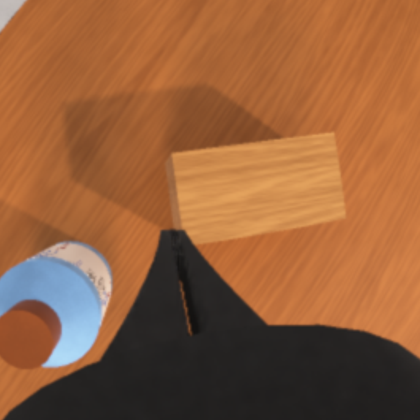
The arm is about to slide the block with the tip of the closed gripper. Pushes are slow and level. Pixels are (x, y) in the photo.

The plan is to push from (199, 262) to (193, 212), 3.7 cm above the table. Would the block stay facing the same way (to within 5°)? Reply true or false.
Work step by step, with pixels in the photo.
In the photo, it goes mostly up.
The center of mass is at (249, 188).
The push's line passes left of the center of mass.
Pushing up, left of the center of mass, turns it clockwise.
Answer: false
